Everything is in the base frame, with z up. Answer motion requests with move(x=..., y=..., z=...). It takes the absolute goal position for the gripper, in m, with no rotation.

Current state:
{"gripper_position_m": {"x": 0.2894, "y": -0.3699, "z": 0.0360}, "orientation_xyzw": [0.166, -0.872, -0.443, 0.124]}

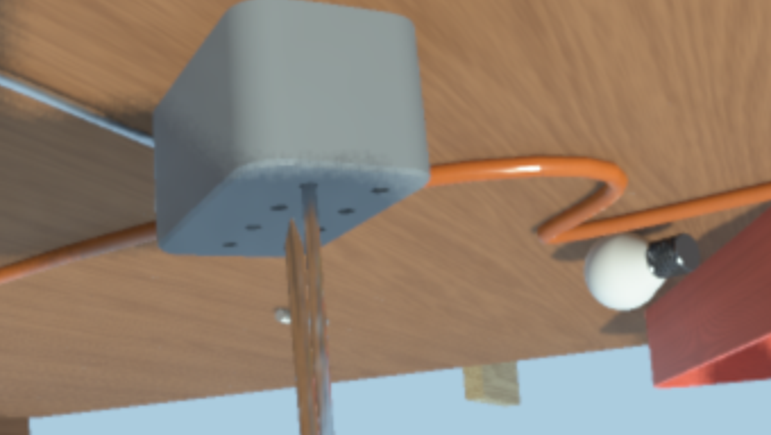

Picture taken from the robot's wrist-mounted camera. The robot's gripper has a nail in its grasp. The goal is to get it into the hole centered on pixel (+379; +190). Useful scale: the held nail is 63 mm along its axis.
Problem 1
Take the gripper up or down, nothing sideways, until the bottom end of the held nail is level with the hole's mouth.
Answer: move(x=0.2894, y=-0.3699, z=0.0246)
